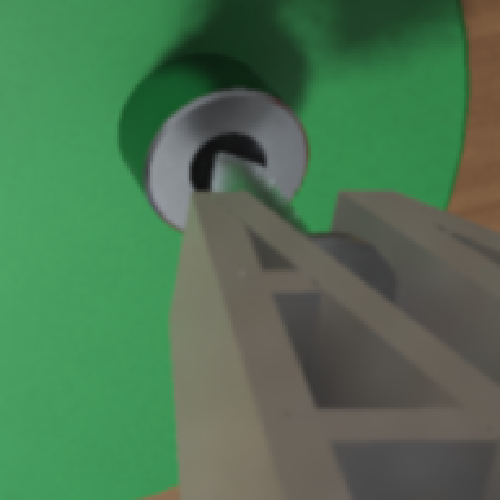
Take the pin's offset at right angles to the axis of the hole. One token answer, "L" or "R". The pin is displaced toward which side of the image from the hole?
L
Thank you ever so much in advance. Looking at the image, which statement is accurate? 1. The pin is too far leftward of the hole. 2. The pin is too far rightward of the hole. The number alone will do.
1
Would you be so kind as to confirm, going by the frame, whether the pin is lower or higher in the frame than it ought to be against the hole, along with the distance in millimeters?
Higher, 1.9 mm
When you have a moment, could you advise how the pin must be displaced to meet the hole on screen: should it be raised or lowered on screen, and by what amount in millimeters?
Lowered, 1.9 mm
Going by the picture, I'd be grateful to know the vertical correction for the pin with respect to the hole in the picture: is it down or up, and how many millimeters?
Down, 1.9 mm
